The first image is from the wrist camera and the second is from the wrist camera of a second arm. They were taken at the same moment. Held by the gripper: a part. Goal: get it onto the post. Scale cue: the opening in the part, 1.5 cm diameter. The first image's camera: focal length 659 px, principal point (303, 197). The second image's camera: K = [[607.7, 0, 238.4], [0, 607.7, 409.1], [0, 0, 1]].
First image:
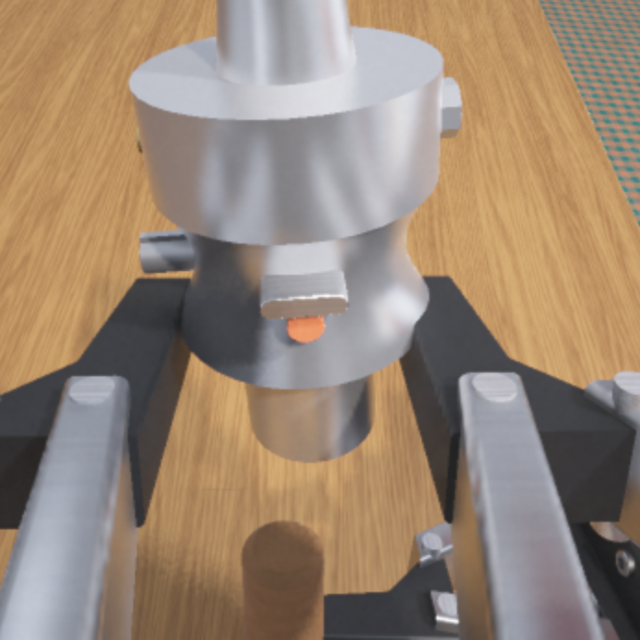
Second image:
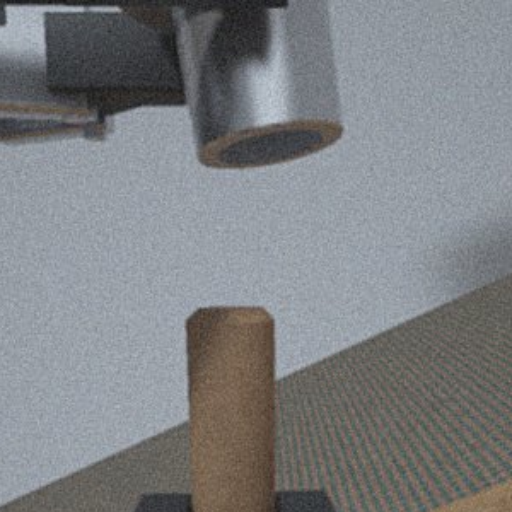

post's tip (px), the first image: (282, 545)
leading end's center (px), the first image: (312, 412)
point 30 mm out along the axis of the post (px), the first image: (281, 394)
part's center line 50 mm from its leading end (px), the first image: (291, 129)
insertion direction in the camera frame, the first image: [0.00, 0.94, 0.34]
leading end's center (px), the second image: (269, 148)
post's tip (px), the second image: (229, 307)
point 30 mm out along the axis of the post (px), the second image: (225, 95)
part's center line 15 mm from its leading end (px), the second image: (253, 32)
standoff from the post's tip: 21.9 mm
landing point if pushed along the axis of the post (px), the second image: (270, 308)
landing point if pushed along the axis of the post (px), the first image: (311, 516)

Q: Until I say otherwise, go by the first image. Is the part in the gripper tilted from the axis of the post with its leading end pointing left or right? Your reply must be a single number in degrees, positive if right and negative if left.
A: 4

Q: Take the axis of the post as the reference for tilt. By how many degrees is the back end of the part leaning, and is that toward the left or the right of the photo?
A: 4°, toward the left.

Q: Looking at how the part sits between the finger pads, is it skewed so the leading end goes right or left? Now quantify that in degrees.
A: right, 4°

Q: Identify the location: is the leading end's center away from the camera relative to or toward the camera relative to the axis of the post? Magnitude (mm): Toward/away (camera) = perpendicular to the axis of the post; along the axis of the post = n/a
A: away, 6.1 mm

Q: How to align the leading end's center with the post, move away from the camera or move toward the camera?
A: toward

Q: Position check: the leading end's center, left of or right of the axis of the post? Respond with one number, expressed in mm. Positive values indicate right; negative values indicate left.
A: 4.9

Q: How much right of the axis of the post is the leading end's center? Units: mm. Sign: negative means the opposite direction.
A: 4.9

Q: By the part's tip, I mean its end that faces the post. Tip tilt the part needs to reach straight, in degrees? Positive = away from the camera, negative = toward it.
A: -8°

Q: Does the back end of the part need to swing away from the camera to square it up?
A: Yes
